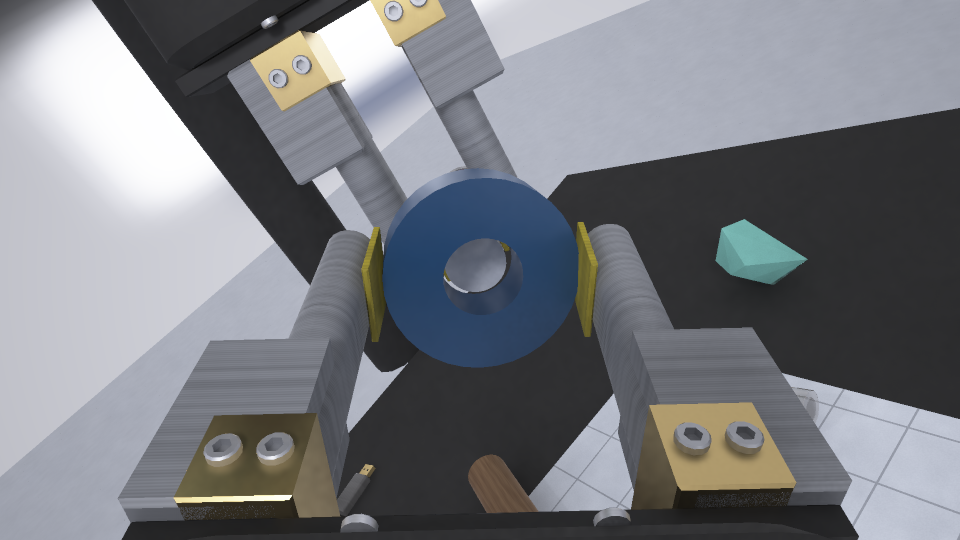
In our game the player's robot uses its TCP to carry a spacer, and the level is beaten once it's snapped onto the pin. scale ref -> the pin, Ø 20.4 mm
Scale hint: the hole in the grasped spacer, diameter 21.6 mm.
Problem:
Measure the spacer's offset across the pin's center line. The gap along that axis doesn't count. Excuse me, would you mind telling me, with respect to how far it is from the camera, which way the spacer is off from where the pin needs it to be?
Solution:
Too near the camera

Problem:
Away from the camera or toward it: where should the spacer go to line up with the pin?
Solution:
Away from it

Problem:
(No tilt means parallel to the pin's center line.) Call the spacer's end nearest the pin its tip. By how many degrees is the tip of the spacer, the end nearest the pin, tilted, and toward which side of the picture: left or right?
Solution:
6° to the left
